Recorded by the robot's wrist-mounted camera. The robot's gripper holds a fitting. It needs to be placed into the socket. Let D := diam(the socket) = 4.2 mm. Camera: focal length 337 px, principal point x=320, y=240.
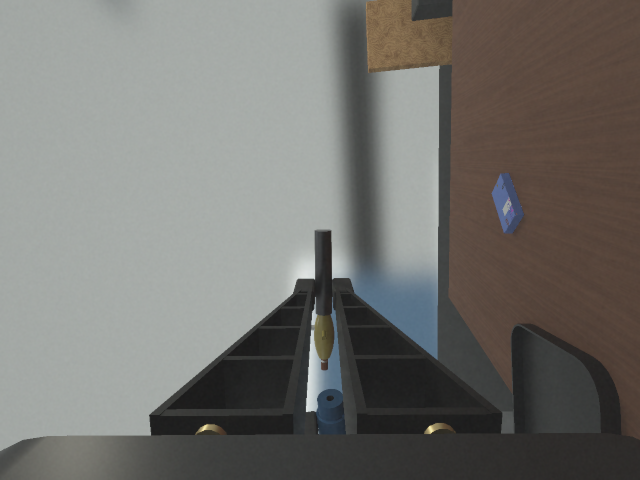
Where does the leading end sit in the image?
x=324, y=368
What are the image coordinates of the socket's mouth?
x=330, y=398
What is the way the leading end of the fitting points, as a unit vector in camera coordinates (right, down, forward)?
[0.01, 0.99, 0.15]
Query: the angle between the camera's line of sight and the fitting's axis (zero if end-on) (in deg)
60
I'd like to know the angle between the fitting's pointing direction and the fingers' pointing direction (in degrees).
90
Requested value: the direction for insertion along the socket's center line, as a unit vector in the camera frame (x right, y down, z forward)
[0.12, 0.95, 0.28]
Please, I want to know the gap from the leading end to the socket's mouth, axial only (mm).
18.4
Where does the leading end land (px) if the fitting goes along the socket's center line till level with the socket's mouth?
x=328, y=397
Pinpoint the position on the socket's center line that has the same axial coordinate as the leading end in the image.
x=326, y=369
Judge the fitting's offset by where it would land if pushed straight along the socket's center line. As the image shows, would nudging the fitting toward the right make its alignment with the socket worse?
No
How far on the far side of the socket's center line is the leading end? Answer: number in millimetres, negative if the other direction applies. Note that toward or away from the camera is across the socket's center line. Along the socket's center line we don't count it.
0.4
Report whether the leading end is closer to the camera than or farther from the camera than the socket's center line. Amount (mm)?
0.4 mm farther
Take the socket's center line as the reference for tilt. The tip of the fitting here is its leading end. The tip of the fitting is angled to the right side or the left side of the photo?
It is angled to the left side.
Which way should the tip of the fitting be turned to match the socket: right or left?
Right
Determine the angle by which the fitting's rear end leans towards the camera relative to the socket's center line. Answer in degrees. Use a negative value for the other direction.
-7
